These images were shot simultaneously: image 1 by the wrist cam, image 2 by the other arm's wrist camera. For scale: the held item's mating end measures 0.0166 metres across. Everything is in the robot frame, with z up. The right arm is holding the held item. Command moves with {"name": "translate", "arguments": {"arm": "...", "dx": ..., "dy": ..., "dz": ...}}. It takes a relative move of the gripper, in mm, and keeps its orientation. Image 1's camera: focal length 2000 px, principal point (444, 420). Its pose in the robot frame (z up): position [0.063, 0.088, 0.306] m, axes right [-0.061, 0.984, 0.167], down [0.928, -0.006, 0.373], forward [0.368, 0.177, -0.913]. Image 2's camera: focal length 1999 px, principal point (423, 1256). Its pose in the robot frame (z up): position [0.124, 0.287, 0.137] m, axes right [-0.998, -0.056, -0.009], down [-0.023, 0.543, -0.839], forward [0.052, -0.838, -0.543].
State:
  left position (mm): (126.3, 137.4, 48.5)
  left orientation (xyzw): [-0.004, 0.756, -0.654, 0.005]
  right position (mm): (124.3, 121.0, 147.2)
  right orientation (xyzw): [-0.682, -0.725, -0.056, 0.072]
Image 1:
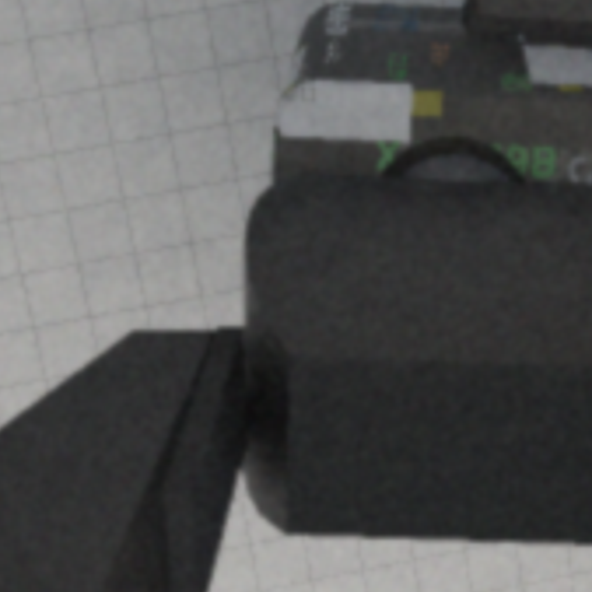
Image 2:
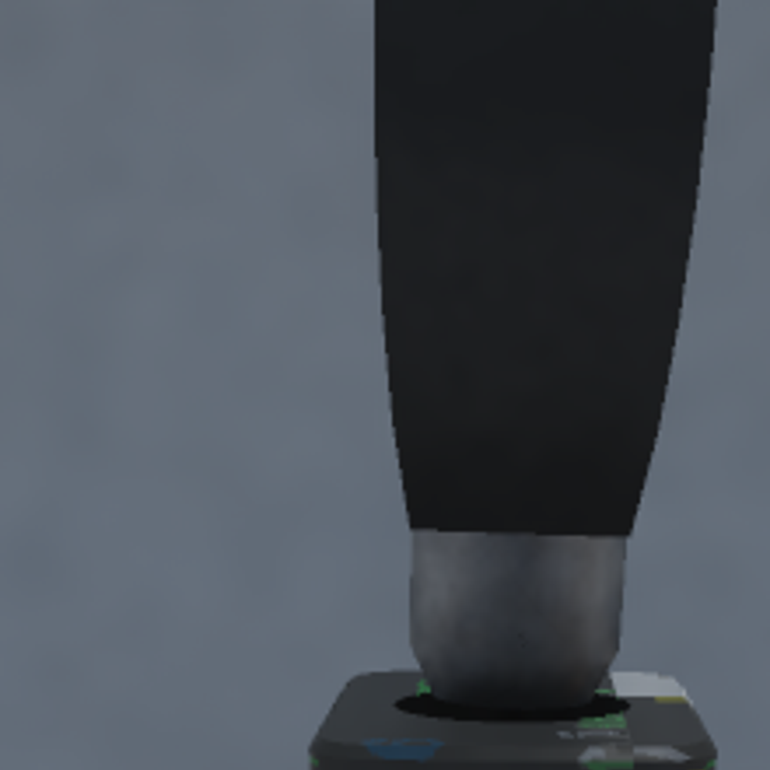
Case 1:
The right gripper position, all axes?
(124.3, 121.0, 147.2)

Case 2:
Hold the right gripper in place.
{"name": "translate", "arguments": {"arm": "right", "dx": 0.0, "dy": 0.0, "dz": 0.0}}
